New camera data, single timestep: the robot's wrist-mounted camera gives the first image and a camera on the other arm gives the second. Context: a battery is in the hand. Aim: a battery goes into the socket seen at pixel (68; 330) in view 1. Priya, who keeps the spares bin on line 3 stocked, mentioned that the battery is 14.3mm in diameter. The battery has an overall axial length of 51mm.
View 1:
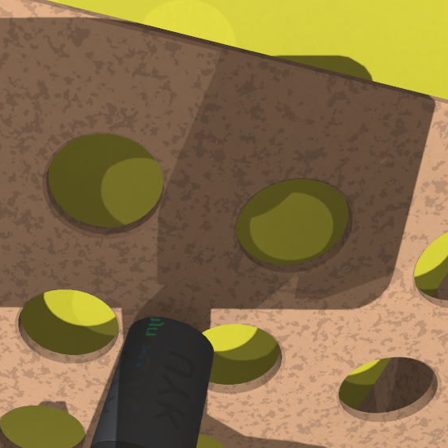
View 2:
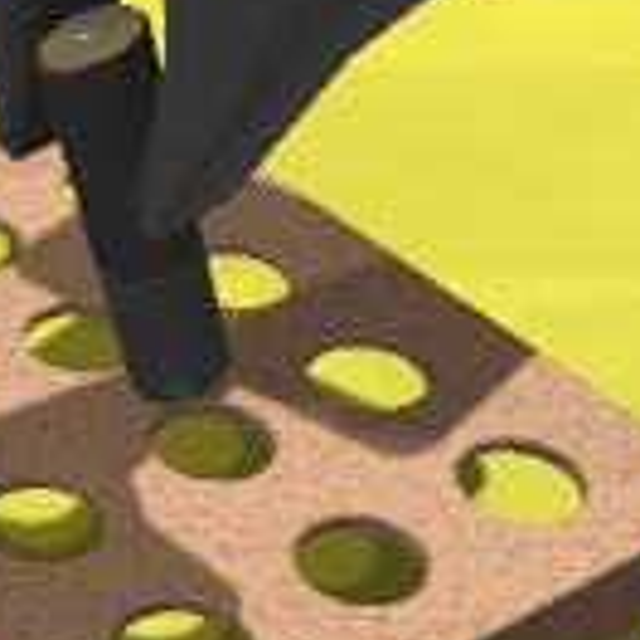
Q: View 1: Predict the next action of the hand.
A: Tilt the battery's back end 14 degrees to the right and 13 degrees nearer to the camera, pivoting on its tip. Move the battery 17 mm to the left and 1 mm further from the camera. Then push it straight in.
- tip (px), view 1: (171, 342)
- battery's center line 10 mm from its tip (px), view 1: (155, 400)
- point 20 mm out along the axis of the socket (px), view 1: (49, 439)
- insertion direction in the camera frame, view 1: [0.03, -0.48, 0.88]
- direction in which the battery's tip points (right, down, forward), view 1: [0.28, -0.64, 0.72]
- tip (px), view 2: (180, 370)
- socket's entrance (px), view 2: (82, 335)
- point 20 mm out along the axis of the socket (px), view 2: (94, 209)
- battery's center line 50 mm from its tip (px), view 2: (90, 35)
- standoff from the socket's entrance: 2 mm
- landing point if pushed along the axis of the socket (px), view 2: (178, 383)
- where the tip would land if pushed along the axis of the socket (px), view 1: (170, 331)
